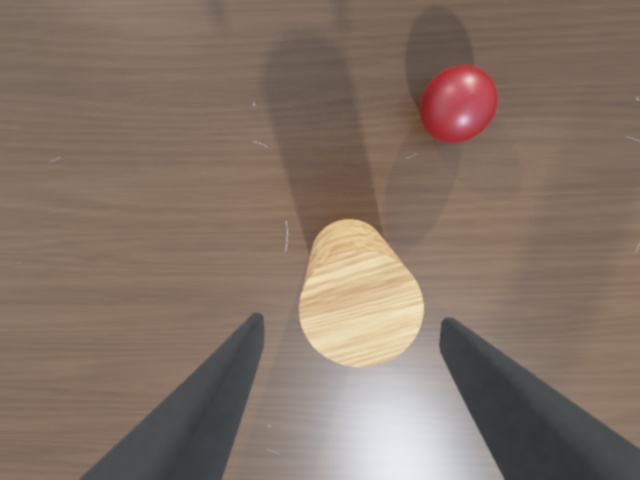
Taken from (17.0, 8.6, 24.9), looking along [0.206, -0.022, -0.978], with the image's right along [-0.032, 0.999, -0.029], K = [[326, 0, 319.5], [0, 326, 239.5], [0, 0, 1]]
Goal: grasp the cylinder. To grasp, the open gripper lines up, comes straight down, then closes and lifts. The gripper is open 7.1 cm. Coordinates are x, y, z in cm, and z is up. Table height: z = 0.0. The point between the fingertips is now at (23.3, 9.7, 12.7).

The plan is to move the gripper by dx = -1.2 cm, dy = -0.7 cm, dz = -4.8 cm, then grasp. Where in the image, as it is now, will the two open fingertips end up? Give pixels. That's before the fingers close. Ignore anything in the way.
(268, 266) and (399, 269)

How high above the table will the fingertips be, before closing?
7.8 cm

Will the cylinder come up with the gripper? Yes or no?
No

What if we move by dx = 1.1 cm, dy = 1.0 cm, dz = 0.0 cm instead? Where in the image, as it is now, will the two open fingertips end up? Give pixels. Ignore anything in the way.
(289, 354) and (463, 359)

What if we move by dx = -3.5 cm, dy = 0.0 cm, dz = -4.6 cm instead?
(281, 225) and (417, 228)

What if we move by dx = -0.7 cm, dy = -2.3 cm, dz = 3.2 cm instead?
(168, 355) and (399, 361)

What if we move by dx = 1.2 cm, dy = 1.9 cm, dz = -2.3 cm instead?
(312, 331) and (461, 334)

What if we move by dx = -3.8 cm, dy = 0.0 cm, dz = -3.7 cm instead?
(278, 223) and (423, 225)

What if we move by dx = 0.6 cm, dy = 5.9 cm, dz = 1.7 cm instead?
(418, 375) and (622, 381)

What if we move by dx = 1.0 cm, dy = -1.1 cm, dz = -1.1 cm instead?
(244, 337) and (404, 342)

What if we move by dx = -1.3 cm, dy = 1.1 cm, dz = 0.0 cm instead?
(290, 299) and (470, 303)
